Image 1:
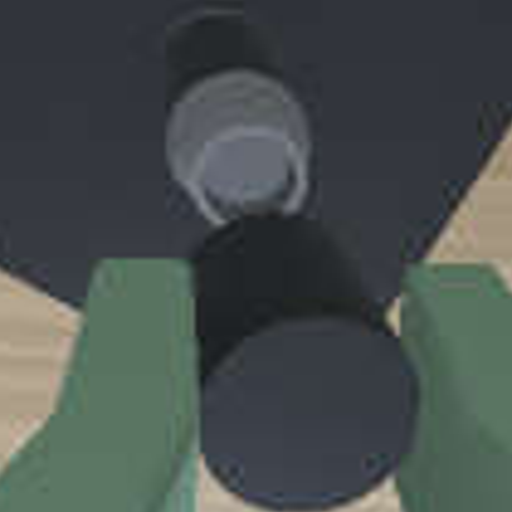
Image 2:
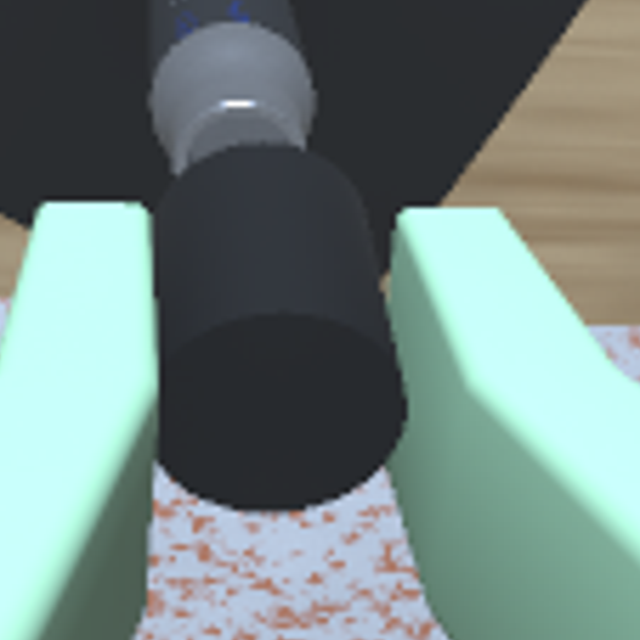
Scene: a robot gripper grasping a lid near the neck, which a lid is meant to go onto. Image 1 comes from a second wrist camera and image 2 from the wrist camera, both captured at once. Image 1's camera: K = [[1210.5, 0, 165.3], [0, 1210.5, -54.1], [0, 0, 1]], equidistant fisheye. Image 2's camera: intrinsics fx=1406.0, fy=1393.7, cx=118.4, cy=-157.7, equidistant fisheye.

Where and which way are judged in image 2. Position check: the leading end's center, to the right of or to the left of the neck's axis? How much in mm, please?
Right, 0.9 mm
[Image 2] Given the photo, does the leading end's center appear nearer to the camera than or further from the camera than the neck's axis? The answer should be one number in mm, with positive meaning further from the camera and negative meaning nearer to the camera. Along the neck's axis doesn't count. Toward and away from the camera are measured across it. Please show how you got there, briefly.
Image 2: leading end at (259, 234), neck at (240, 163)
Image 1: leading end at (268, 296), neck at (249, 180)
Let g be the gap along the axis, d the offset away from image 2's camera, and s the offset to the right in image 2
s ≈ 0.9 mm
In image 2 it looks 7.4 mm out along the axis: 0.46 g + 0.89 d - 0.01 s = 7.4
In image 1 it looks 13.6 mm out along the axis: 0.33 g - 0.94 d - 0.11 s = 13.6
Solving: g = 26.4 mm, d = -5.3 mm
Answer: -5.3
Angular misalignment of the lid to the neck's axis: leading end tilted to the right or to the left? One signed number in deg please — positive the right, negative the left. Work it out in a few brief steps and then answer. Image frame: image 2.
Leading end at (259, 234)
20 mm back along its center line: (269, 349)
If it were straight, that would be at (276, 346)
The difference has a component of 6.7 px to the left
At about 11.6 px/mm, that's 6.7 / 11.6 = 0.6 mm
Its back end leans asin(0.6 / 20) = 2° that way, so its leading end points to the right
Answer: 2
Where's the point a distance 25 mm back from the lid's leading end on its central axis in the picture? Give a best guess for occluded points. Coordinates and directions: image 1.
(302, 396)
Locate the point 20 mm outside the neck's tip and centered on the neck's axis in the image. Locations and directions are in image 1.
(264, 233)
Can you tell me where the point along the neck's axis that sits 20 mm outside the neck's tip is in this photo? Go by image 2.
(252, 247)
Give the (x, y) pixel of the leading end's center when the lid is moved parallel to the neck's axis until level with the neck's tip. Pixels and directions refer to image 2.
(242, 122)
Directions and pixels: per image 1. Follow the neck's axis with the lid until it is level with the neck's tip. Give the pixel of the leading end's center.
(247, 217)
